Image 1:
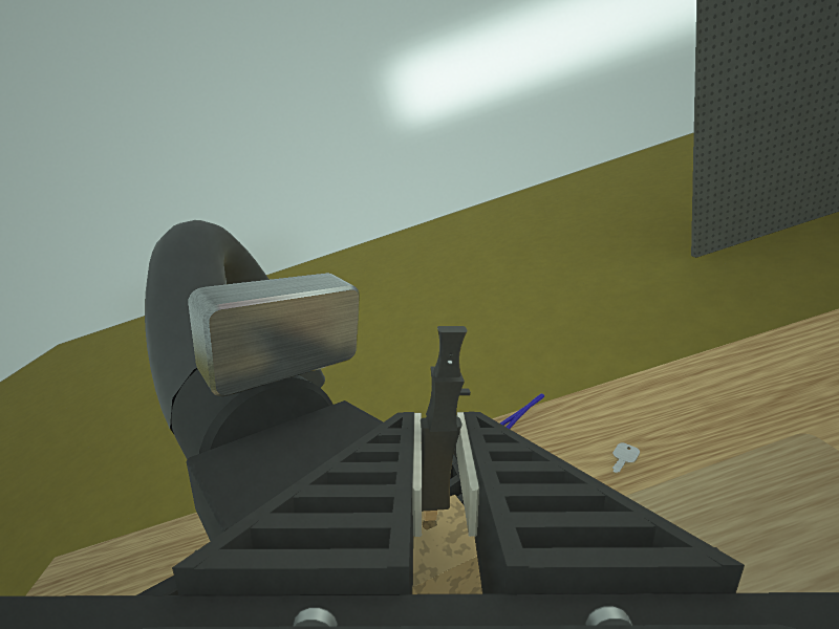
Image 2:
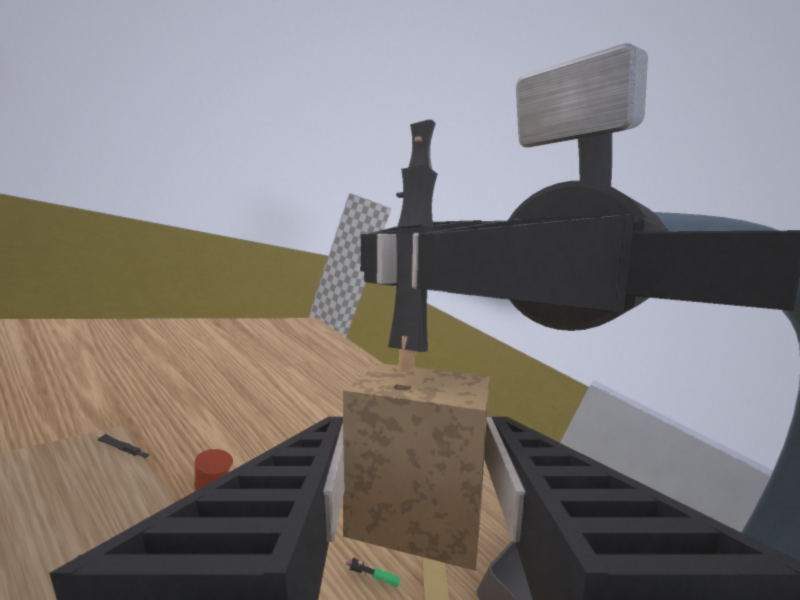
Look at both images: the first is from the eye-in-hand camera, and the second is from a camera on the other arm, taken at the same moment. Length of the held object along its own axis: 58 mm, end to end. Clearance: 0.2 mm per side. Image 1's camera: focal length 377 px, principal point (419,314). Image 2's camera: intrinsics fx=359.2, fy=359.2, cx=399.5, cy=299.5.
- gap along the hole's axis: 3.6 mm
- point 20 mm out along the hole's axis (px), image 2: (404,301)
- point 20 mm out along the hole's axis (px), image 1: (429,463)
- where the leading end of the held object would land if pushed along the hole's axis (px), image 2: (405,385)

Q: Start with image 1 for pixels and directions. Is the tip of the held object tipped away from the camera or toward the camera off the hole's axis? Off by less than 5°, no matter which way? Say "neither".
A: away
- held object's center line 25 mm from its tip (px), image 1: (438,447)

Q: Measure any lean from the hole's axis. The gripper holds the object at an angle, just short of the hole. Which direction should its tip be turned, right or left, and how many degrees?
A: Right, 4.5 degrees

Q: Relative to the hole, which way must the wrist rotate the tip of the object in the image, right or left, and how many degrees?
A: Right, 4.5 degrees
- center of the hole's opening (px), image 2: (402,386)

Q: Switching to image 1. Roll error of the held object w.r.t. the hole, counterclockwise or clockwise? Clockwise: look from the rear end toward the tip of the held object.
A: clockwise

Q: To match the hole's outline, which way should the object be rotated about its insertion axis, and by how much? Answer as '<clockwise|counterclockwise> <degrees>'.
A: counterclockwise 18.3
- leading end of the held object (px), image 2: (406,370)
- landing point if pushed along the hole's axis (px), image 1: (429,527)
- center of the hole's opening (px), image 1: (429,524)

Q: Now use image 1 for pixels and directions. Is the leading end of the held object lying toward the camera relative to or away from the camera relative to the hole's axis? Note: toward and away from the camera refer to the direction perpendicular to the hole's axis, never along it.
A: toward

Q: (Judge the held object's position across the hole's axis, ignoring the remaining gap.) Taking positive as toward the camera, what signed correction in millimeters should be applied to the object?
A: -1.2 mm
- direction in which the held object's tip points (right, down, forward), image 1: [-0.07, 0.90, 0.42]
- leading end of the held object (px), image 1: (429,517)
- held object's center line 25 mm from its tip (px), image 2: (413,263)
